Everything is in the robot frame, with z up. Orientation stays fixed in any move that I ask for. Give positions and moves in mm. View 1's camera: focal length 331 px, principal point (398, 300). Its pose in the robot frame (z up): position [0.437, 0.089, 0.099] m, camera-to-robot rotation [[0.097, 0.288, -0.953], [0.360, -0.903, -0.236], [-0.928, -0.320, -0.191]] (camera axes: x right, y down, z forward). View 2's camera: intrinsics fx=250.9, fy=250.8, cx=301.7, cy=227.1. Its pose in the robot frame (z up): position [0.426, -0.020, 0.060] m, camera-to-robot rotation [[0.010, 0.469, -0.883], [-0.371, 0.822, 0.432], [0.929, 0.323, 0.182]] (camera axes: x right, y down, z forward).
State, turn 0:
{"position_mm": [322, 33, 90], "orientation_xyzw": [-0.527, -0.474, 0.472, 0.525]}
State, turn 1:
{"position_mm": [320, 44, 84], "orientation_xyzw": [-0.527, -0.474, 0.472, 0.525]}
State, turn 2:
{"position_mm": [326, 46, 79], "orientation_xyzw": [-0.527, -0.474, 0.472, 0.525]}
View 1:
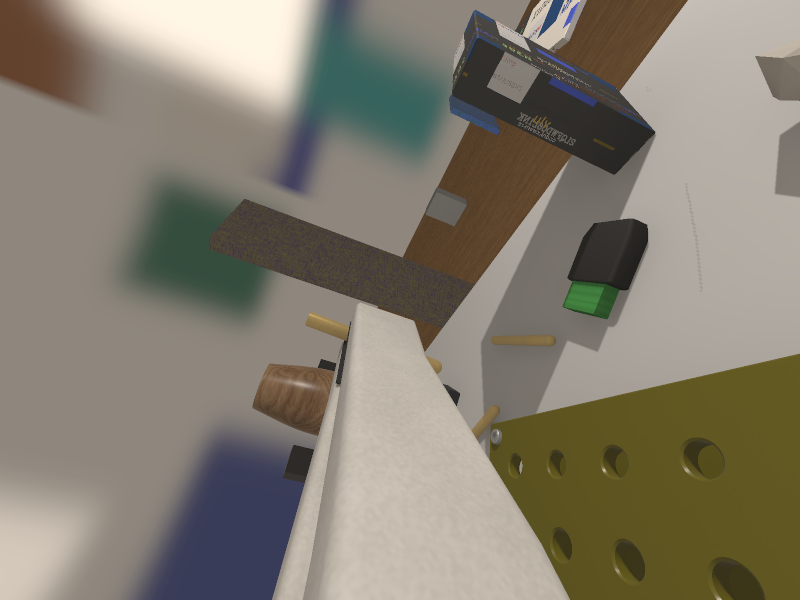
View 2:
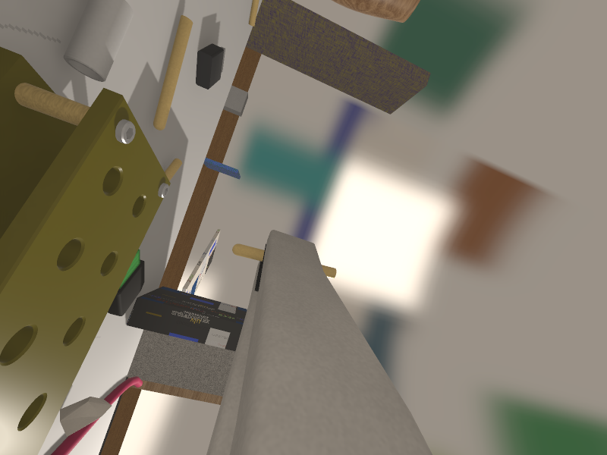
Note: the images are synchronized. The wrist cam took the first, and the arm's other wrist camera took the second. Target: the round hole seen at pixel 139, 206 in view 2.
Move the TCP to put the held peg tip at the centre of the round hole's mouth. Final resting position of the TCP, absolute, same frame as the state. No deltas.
[344, 29, 49]

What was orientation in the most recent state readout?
[-0.527, -0.474, 0.472, 0.525]

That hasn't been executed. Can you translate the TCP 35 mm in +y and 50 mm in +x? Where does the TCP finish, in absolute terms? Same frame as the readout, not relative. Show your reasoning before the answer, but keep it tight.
Now at [326, 46, 79]
Move by [50, 35, 0]
x: 326 + 50 = 376
y: 46 + 35 = 81
z: 79 + 0 = 79
=> [376, 81, 79]
